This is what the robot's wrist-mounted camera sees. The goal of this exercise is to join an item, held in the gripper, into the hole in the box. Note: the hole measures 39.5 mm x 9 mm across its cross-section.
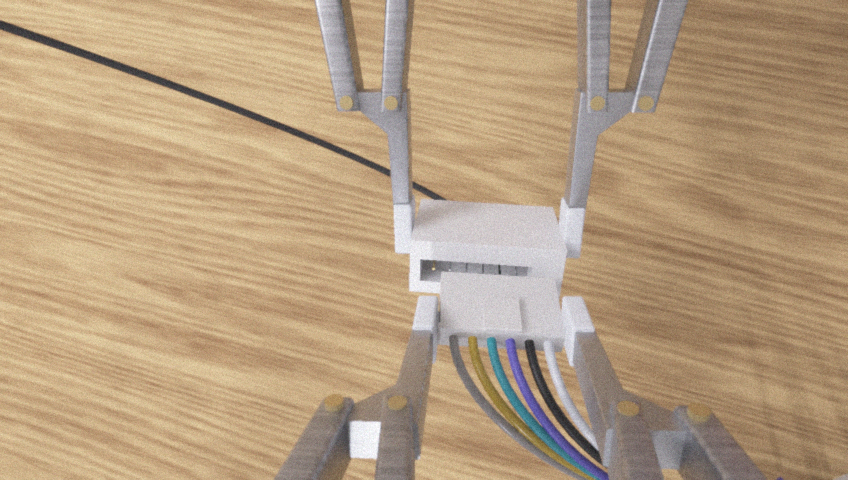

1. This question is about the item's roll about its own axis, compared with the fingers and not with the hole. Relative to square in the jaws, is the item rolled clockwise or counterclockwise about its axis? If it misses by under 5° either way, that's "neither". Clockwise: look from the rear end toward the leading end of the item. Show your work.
Across its leading end, its midline runs from (440, 279) to (551, 285)
Square in the fingers, that would run from (440, 283) to (552, 281)
So it's rolled about 7° clockwise
Final answer: Clockwise
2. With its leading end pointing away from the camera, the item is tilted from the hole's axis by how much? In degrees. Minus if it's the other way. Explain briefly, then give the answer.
Leading end at (496, 282)
20 mm back along its center line: (499, 329)
If it were straight, that would be at (498, 315)
The difference has a component of 16.1 px farther from the camera
At about 2.6 px/mm, that's 16.1 / 2.6 = 6.2 mm
Its rear end leans asin(6.2 / 20) = 18° that way, so its leading end points closer to the camera
Final answer: -18
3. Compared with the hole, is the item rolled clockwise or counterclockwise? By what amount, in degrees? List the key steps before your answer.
Across its leading end, its midline runs from (440, 279) to (551, 285)
Matched to the hole, that would run from (440, 280) to (552, 284)
So it's rolled about 2° clockwise
Final answer: Clockwise, 2°
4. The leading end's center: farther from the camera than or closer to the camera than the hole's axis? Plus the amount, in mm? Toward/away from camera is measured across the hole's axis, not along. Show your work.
Leading end at (496, 282), hole at (474, 274)
Gap along the axis ≈ 4.5 mm
Pushed straight in, it lands at (495, 276)
Its miss has a component of 2.4 px farther from the camera
Scale that way ≈ 2.43 px/mm
Offset = 2.4 / 2.43 = 1.0 mm
Final answer: Farther, 1.0 mm
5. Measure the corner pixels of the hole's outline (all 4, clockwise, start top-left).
(420, 259), (532, 267), (528, 288), (419, 280)
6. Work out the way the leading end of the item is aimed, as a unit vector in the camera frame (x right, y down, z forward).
[0.04, -0.69, 0.72]
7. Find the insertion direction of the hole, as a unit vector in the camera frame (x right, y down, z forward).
[0.09, -0.44, 0.89]
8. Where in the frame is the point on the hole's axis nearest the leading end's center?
(474, 280)
